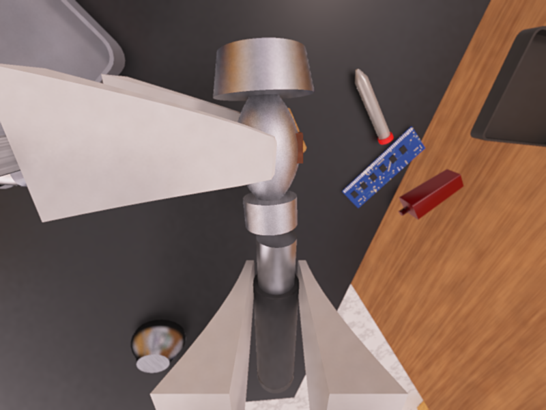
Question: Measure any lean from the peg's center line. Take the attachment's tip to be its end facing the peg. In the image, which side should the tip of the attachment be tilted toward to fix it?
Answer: Left

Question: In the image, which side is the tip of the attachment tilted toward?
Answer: Right

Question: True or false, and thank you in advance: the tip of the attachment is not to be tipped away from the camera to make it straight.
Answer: False

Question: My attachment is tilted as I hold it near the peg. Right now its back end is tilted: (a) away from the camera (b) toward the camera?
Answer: a

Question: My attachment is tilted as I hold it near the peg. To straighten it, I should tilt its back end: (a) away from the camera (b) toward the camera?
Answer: b

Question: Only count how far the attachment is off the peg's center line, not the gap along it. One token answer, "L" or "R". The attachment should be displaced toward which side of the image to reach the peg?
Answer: R

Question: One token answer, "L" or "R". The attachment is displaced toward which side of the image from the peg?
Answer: L

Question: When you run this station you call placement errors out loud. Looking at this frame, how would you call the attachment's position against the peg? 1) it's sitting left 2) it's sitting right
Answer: 1
